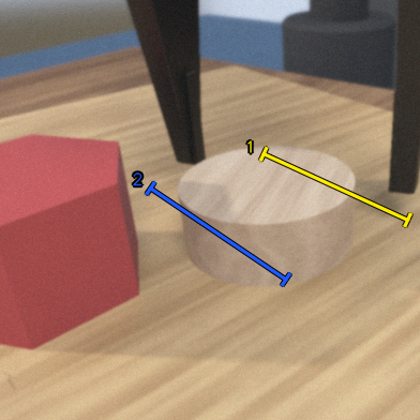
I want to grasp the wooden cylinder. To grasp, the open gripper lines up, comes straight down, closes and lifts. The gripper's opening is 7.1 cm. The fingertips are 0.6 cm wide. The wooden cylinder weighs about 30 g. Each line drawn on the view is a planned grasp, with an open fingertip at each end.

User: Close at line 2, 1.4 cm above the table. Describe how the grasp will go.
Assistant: It slips out as the fingers close.
